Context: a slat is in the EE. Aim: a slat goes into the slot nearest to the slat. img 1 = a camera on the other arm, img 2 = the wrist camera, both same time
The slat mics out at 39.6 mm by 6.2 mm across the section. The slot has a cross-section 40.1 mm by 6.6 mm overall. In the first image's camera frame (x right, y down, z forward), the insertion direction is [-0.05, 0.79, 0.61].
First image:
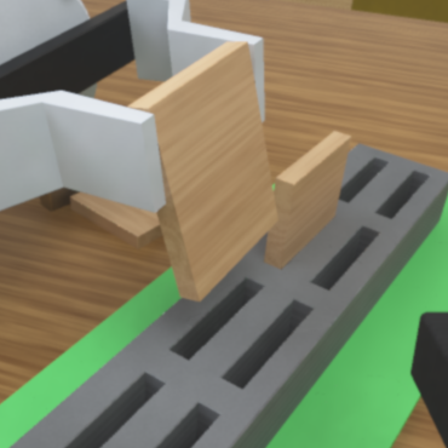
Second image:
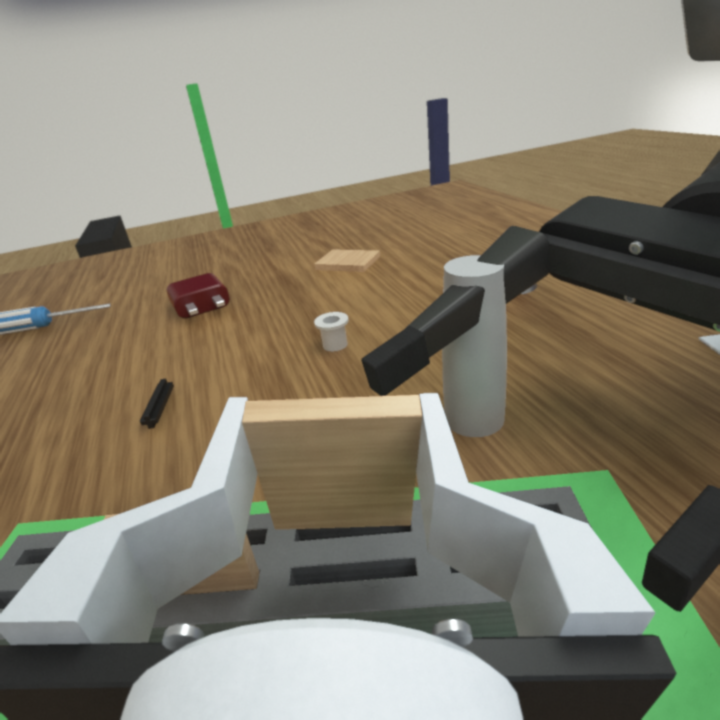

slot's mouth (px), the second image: (352, 571)
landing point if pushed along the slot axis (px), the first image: (225, 317)
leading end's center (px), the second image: (342, 517)
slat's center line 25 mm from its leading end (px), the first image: (213, 174)
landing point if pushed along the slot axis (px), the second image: (352, 565)

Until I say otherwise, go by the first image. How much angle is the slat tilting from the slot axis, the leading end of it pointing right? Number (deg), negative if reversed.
15

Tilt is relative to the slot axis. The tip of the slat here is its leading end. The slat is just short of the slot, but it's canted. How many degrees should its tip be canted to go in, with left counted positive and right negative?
+15°
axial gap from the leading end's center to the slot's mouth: 2.2 cm

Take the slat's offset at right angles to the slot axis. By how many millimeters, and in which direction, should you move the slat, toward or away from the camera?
1 mm away from the camera

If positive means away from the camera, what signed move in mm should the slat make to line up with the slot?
+1 mm
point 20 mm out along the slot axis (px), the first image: (225, 259)
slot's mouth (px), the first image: (219, 315)

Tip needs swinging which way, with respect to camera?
Away from the camera.

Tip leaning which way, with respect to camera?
Toward the camera.
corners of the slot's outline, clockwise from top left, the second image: (290, 567), (414, 557), (417, 575), (288, 585)
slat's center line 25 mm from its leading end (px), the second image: (338, 471)
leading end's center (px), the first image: (232, 257)

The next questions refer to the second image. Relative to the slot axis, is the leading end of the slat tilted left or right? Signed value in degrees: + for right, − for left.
-3

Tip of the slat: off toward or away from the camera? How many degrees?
Away, 15°

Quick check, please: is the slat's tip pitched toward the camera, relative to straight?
No
